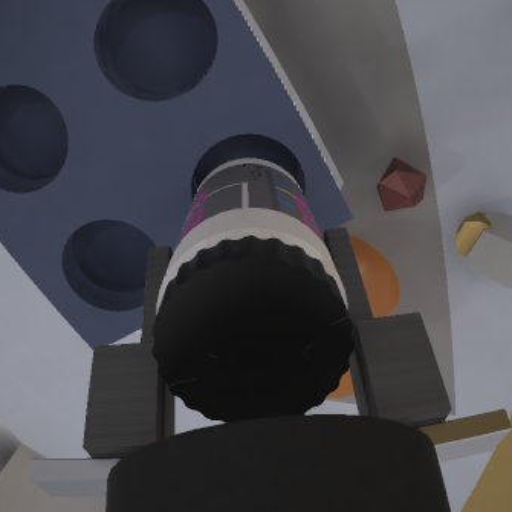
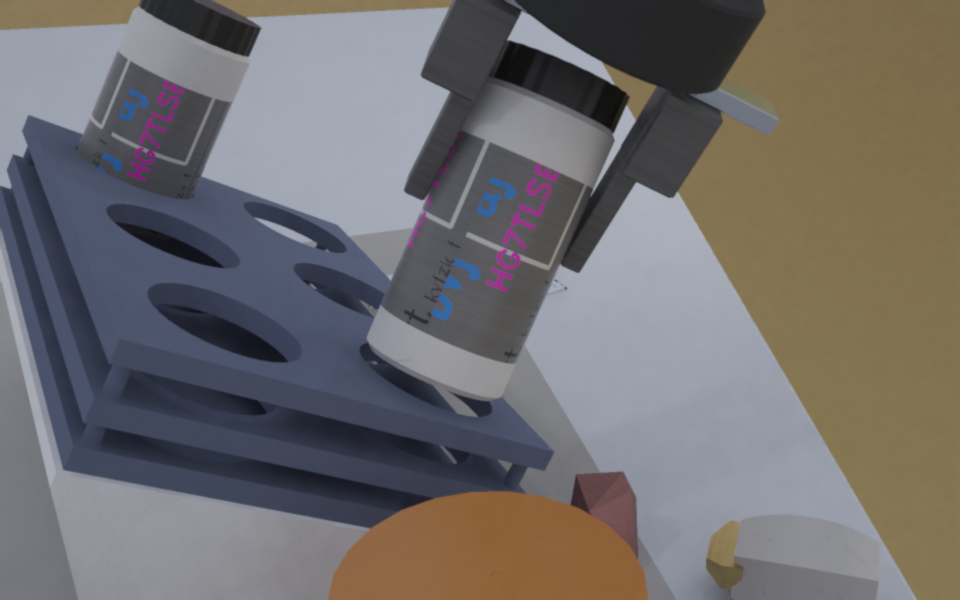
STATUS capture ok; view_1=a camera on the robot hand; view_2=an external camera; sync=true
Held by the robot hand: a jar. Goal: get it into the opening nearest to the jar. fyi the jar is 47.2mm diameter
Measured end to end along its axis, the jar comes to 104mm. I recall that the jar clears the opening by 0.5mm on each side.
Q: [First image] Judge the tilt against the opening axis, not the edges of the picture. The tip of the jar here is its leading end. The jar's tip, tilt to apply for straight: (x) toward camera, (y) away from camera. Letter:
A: x
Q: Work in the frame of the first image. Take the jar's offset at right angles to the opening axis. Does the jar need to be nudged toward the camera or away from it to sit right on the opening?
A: Toward it
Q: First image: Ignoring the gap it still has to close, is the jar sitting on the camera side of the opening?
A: No
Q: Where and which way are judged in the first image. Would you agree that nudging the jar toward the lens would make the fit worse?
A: No
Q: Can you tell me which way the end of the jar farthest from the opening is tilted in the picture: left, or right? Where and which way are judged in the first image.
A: Left
